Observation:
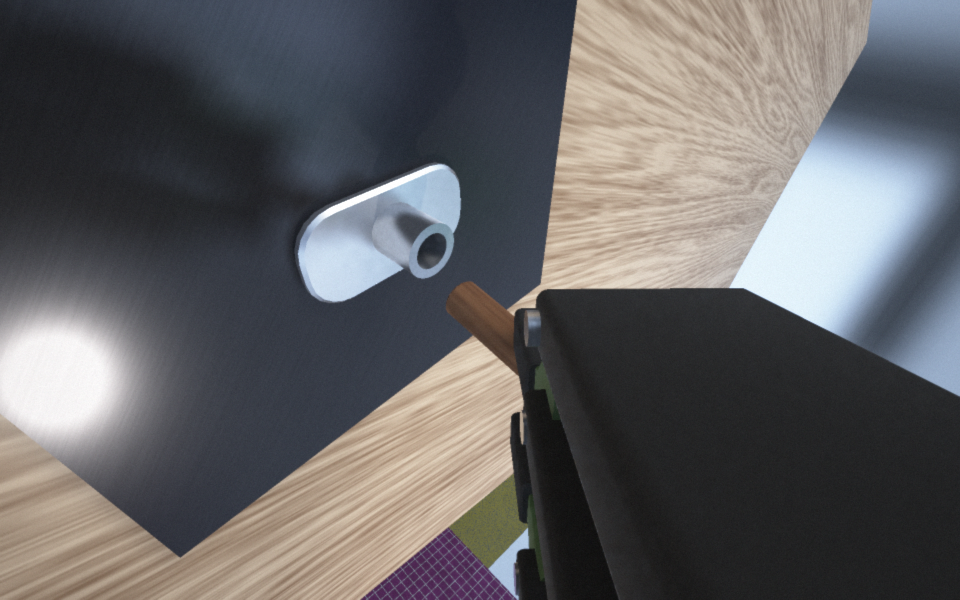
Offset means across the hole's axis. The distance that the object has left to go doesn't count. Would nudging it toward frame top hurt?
No

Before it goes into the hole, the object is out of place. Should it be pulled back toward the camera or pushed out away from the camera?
Pulled back

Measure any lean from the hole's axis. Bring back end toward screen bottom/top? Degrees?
Toward screen top, 7°
